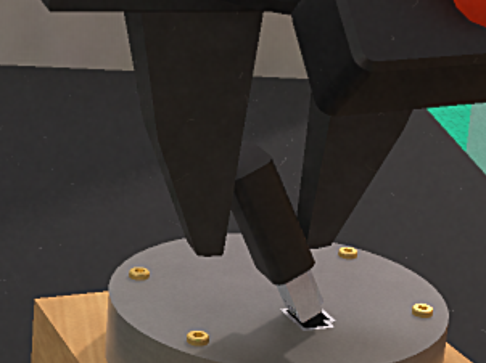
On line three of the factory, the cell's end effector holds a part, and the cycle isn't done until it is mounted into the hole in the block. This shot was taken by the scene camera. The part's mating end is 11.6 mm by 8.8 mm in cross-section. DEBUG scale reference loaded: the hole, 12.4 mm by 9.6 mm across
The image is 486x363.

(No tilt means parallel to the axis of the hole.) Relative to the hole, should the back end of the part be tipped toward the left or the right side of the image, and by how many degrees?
Toward the right side, 24 degrees
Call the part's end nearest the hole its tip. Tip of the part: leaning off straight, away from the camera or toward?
Away
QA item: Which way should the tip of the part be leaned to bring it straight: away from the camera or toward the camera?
The tip should be leaned 12° toward the camera.
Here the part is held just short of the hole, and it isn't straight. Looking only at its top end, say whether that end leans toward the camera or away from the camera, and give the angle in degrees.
Toward the camera, 12°
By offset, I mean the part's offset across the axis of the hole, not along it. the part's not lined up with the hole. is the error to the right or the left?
to the left
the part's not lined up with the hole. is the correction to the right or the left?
to the right
